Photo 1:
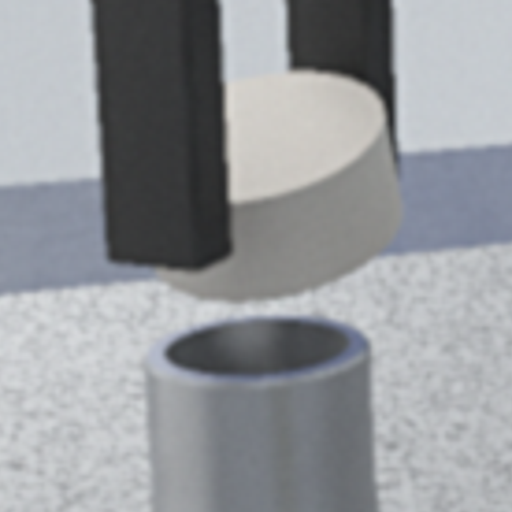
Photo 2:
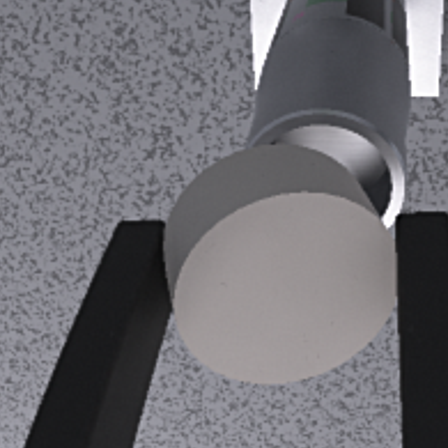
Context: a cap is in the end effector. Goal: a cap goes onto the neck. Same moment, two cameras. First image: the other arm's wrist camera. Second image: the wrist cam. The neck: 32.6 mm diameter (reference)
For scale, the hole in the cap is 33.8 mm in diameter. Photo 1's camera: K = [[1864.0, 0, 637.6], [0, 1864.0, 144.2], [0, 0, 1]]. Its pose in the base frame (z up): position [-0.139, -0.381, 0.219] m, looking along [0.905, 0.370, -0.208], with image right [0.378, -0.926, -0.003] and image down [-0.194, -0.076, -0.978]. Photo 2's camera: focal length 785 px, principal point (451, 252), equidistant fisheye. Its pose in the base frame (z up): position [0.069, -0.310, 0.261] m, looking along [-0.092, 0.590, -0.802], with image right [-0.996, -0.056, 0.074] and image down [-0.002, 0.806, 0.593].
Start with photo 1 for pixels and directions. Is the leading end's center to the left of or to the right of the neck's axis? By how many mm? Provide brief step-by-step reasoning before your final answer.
Leading end at (278, 231), neck at (258, 346)
Gap along the axis ≈ 15.0 mm
Pushed straight on, it lands at (282, 328)
Its miss has a component of 25.2 px to the right
Scale that way ≈ 6.91 px/mm
Offset = 25.2 / 6.91 = 3.6 mm
So: Right, 3.6 mm
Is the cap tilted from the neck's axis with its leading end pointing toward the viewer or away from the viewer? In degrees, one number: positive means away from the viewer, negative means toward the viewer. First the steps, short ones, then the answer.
If it were straight, the cap would be seen about 76° from end-on
It's seen about 59° from end-on
Its back end leans 76 - 59 = 17° toward the viewer, so its leading end points away from the viewer
So: 17
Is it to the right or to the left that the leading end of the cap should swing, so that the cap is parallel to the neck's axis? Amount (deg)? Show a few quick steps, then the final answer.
Leading end at (278, 231)
10 mm back along its center line: (264, 174)
If it were straight, that would be at (275, 165)
The difference has a component of 11.2 px to the left
At about 6.97 px/mm, that's 11.2 / 6.97 = 1.6 mm
Its back end leans asin(1.6 / 10) = 9° that way, so its leading end points to the right
So: Left, 9°
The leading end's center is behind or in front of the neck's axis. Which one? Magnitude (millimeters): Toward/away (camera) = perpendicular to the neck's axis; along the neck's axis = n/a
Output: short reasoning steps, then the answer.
Photo 1: leading end at (278, 231), neck at (258, 346)
Photo 2: leading end at (268, 240), neck at (322, 188)
Let g be the gap along the axis, d the offset away from photo 1's camera, and s the offset to the right in photo 1
s ≈ 3.6 mm
In photo 1 it looks 16.7 mm out along the axis: 0.95 g + 0.31 d = 16.7
In photo 2 it looks -8.3 mm across the axis (right is positive): -0.75 d - 0.67 s = -8.3
Solving: g = 15.0 mm, d = 7.9 mm
So: Behind, 7.9 mm
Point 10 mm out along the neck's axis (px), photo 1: (255, 280)
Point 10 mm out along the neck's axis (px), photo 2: (318, 217)
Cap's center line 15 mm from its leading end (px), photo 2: (288, 289)
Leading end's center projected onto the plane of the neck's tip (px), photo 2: (277, 194)
